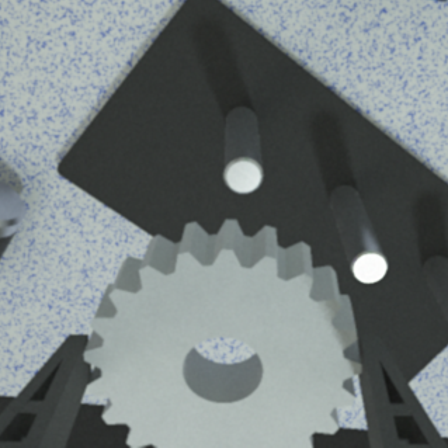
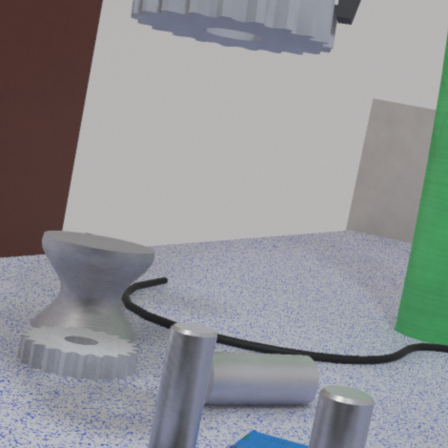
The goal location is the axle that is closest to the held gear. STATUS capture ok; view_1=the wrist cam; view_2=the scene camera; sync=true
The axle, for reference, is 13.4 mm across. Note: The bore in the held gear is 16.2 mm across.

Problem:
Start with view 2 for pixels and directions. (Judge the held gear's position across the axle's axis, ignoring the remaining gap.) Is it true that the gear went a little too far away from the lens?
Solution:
Yes
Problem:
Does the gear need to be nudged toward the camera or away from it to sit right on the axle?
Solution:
Toward it
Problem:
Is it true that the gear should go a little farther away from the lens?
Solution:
No
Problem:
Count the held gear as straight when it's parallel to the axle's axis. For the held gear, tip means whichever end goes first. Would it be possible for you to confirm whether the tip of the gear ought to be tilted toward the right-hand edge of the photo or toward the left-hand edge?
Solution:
It ought to be tilted toward the left-hand edge.
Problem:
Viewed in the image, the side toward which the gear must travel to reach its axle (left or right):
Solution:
Right
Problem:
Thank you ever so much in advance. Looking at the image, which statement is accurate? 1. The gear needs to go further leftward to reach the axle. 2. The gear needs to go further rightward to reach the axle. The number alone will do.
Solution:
2
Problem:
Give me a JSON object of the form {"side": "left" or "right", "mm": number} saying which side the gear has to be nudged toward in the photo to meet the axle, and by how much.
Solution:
{"side": "right", "mm": 5}
